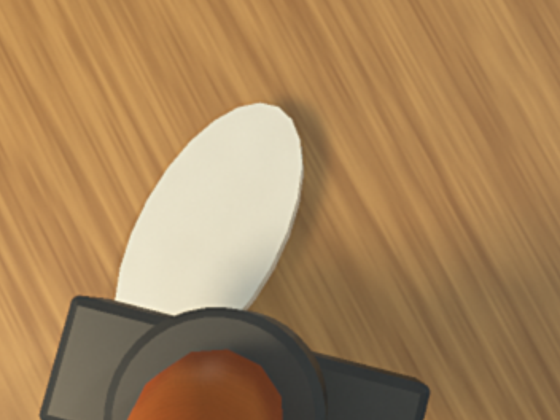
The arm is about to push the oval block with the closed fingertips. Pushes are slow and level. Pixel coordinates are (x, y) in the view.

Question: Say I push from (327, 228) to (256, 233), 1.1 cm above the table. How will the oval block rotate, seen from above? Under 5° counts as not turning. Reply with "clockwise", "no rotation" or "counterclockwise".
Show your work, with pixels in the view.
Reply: In the view, it goes mostly left.
The center of mass is at (212, 234).
The push's line passes through the center of mass.
Pushing left, through the center of mass, slides it with almost no turn.
Answer: no rotation
